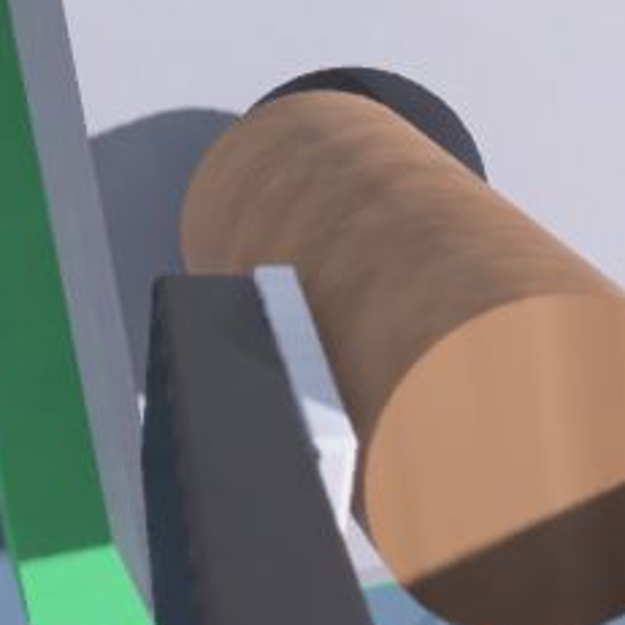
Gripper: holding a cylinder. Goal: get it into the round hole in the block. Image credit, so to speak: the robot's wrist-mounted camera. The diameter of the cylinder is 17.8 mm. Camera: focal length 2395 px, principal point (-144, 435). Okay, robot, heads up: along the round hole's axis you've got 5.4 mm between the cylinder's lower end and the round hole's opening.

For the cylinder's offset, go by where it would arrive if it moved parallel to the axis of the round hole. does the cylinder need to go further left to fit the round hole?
no
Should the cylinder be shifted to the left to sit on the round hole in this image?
No
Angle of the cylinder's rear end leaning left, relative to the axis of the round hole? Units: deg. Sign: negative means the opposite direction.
-3.3
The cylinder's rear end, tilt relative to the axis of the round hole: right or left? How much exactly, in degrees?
right, 3.3 degrees
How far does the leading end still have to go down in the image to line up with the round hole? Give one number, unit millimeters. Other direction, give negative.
-0.4
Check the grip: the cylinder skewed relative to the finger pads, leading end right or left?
left
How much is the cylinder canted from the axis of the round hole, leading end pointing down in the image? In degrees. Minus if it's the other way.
-10.0
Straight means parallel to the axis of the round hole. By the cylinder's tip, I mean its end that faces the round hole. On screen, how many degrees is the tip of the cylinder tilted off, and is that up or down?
10.0°, up
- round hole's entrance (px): (346, 210)
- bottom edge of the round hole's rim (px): (341, 352)
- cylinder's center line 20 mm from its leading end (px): (393, 308)
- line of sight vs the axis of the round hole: 12.3 degrees
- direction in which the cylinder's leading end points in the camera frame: [-0.06, -0.34, 0.94]
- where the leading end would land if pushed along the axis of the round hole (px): (298, 216)
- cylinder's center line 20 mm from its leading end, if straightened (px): (377, 249)
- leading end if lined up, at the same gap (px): (362, 216)
